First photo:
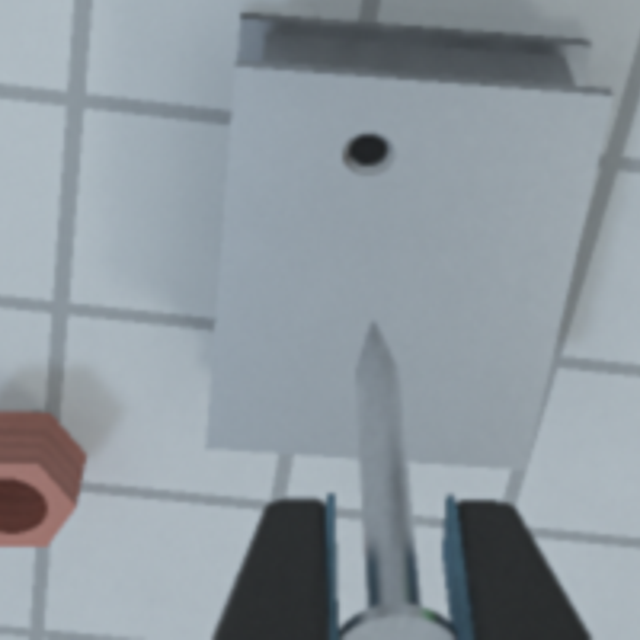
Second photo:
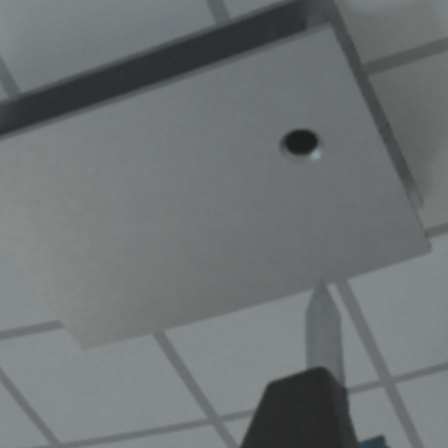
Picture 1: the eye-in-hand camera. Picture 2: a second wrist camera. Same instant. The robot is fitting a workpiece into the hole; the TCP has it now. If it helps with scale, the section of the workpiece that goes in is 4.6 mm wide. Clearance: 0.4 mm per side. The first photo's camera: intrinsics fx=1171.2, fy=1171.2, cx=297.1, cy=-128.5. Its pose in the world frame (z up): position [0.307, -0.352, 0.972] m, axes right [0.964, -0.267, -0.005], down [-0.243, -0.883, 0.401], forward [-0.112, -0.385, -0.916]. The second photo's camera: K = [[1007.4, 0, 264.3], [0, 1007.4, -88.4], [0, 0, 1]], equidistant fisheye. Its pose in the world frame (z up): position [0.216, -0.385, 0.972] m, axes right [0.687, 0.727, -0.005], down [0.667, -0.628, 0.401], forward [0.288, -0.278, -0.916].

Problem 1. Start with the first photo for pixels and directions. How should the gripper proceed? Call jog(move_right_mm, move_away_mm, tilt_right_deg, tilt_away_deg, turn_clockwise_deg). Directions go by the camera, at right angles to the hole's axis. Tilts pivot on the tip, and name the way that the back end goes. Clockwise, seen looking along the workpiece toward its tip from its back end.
jog(0.9, 2.5, 0, 0, 0)
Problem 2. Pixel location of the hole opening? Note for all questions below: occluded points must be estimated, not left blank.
(368, 154)
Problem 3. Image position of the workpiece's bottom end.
(373, 323)
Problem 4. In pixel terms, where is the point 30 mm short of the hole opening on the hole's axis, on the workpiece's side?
(382, 325)
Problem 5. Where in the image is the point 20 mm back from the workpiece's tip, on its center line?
(385, 488)
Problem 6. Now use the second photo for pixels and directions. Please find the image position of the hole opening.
(301, 146)
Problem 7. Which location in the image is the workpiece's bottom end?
(320, 279)
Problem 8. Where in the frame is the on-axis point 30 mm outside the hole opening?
(307, 279)
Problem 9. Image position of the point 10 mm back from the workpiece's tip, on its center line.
(323, 334)
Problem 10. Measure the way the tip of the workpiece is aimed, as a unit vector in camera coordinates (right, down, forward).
[0.01, -0.40, 0.92]
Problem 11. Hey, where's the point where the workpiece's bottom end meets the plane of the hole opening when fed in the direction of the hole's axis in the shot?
(312, 135)
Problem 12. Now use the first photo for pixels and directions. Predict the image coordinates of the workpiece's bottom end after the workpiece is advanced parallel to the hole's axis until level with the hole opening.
(360, 139)
